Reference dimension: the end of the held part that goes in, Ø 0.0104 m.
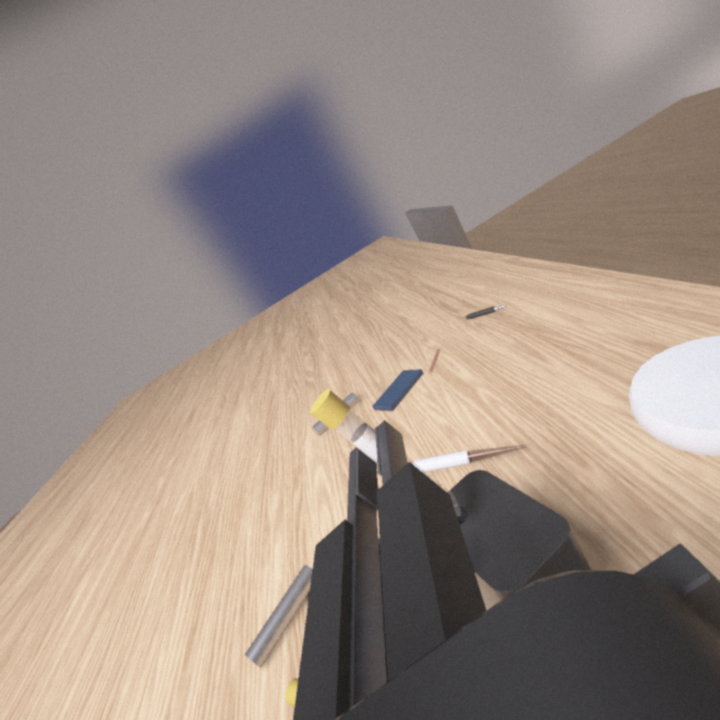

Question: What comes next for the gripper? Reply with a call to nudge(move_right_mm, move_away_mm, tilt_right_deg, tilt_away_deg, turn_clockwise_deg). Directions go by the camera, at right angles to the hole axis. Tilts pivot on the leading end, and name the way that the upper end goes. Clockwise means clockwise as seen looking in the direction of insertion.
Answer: nudge(-1.5, 9.7, 16, -7, 0)

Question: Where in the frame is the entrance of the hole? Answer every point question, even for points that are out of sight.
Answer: (456, 514)

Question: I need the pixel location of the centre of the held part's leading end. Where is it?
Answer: (459, 513)

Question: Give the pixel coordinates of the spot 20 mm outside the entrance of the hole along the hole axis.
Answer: (438, 487)

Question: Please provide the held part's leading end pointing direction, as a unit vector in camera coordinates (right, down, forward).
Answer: [0.74, 0.64, 0.23]

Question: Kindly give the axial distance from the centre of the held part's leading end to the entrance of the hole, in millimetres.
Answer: 9

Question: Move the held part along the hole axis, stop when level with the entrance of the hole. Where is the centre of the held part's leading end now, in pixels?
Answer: (467, 526)
